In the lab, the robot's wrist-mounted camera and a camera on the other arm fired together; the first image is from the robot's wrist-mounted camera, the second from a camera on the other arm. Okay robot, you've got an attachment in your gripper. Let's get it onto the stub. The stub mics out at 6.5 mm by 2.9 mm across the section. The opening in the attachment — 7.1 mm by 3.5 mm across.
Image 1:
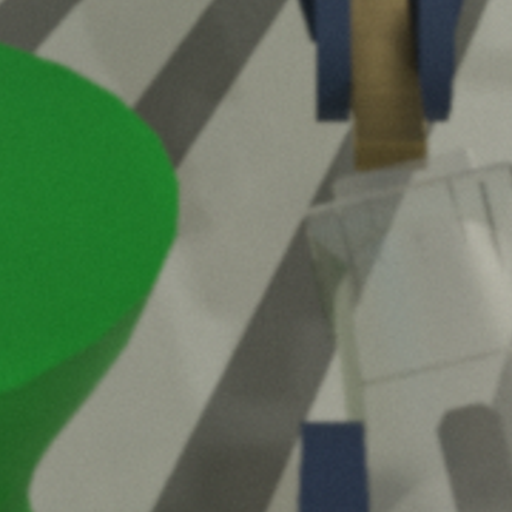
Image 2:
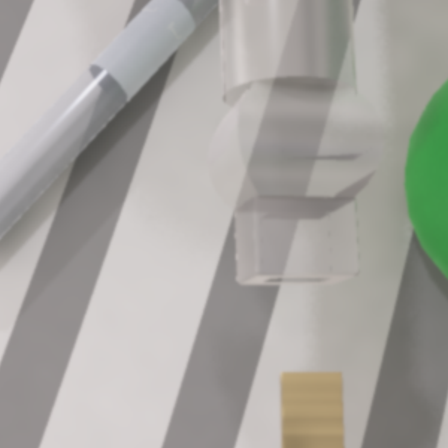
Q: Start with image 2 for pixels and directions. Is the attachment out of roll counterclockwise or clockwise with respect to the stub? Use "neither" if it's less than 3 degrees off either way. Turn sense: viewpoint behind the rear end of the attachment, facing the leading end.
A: Counterclockwise
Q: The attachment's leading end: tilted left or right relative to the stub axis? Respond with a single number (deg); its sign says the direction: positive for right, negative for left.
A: 1
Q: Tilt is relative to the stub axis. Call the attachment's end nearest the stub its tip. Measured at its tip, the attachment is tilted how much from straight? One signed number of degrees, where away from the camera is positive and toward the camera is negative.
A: +9°
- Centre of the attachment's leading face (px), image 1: (412, 206)
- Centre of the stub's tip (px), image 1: (391, 156)
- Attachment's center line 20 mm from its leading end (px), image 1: (436, 302)
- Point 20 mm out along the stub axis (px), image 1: (402, 273)
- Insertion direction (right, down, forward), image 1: [0.02, -0.42, 0.91]
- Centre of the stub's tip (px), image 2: (310, 374)
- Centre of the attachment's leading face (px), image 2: (297, 280)
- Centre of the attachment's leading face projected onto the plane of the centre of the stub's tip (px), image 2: (299, 373)
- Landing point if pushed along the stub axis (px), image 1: (405, 149)
